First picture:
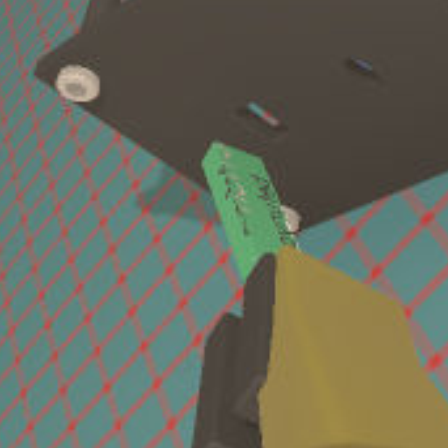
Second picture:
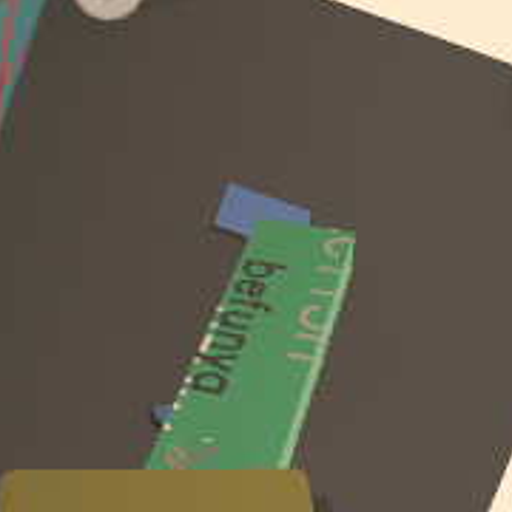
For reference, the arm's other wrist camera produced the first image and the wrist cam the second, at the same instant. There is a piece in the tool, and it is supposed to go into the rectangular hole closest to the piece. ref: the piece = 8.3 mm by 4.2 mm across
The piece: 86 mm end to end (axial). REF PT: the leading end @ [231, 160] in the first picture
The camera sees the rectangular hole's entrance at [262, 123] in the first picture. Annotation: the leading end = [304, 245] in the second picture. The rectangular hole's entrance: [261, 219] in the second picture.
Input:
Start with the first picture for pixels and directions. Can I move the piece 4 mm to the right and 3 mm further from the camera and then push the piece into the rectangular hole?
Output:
Not yet. Swing the piece's tail end 18.4° to the left and 24.0° further from the camera, pivoting on its leading end. Twist it 13.1° clockwise, as seen from its tail end. Then make that move, and guide it straight in.
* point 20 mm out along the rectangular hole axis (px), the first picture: [242, 227]
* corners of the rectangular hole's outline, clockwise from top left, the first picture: [232, 114], [252, 104], [290, 132], [270, 142]
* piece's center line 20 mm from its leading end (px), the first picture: [261, 237]
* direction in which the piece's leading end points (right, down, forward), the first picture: [-0.26, -0.60, 0.76]
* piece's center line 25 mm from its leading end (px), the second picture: [232, 433]
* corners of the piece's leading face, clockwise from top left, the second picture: [258, 217], [354, 232], [350, 273], [256, 257]
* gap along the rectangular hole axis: 10 mm
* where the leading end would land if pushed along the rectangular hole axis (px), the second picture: [307, 237]
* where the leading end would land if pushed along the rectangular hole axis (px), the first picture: [241, 108]
